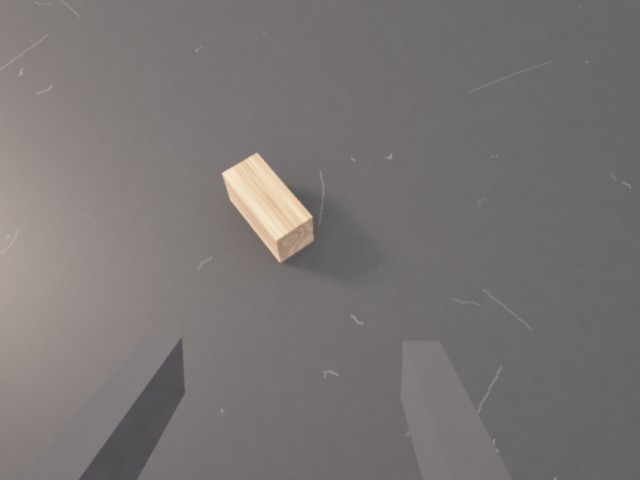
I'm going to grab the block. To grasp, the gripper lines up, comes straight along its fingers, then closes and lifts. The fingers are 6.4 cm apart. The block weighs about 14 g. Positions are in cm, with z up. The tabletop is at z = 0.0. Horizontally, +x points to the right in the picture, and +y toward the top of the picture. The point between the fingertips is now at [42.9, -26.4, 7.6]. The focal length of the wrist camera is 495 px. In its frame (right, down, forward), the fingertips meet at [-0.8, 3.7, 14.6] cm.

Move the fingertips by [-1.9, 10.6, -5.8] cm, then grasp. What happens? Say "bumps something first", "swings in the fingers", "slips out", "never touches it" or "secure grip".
secure grip

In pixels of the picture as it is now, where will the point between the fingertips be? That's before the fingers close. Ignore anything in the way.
[265, 179]

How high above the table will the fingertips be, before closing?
1.8 cm

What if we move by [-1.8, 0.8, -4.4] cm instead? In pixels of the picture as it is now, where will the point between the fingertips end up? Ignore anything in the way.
[251, 373]

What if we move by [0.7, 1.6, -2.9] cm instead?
[319, 340]
